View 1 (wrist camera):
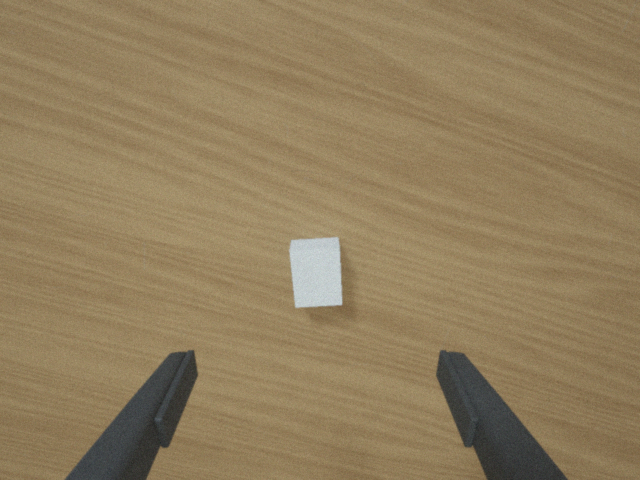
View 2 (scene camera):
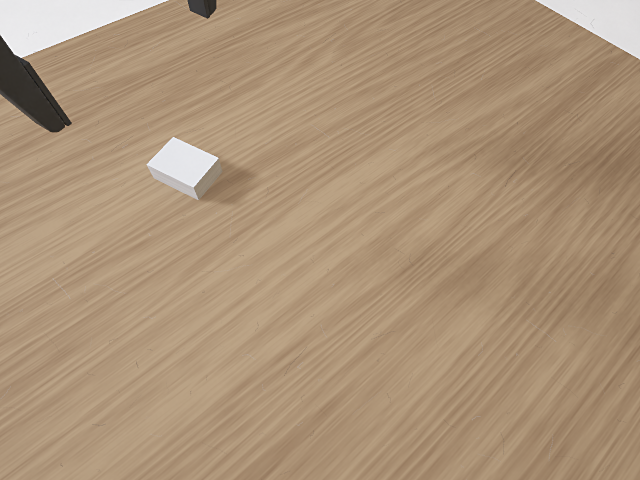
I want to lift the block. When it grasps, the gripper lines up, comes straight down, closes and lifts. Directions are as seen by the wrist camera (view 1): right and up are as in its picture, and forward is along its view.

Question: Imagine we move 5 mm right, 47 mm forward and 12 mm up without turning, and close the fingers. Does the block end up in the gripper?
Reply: No
